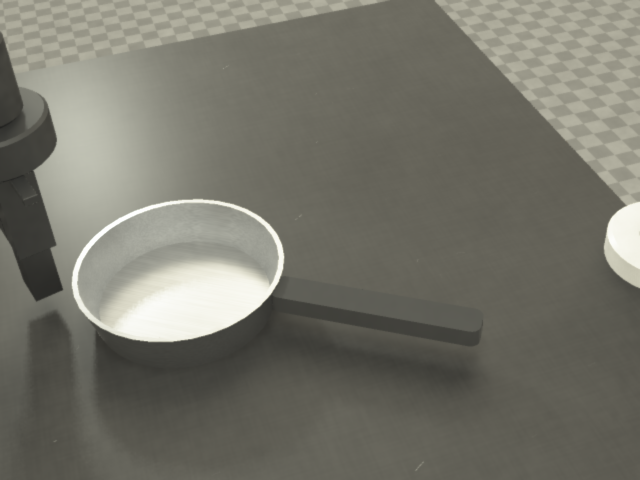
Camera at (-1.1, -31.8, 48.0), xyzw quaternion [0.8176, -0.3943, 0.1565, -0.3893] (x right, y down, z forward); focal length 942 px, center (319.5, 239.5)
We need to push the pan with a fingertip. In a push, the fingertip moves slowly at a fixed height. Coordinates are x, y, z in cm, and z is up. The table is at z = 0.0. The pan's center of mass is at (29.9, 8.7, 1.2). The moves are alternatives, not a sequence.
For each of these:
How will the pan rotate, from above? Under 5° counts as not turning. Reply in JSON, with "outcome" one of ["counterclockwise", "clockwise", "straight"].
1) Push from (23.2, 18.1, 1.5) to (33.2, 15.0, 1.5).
{"outcome": "clockwise"}
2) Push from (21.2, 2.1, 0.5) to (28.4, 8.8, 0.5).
{"outcome": "clockwise"}
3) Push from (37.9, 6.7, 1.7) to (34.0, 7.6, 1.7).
{"outcome": "straight"}
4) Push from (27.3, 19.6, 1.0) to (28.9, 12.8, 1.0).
{"outcome": "straight"}
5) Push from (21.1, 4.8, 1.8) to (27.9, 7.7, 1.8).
{"outcome": "straight"}
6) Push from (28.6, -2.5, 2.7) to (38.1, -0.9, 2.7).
{"outcome": "counterclockwise"}
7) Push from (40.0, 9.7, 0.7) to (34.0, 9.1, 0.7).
{"outcome": "straight"}
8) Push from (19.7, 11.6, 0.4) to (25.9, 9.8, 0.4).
{"outcome": "straight"}
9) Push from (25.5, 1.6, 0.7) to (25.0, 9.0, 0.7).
{"outcome": "clockwise"}
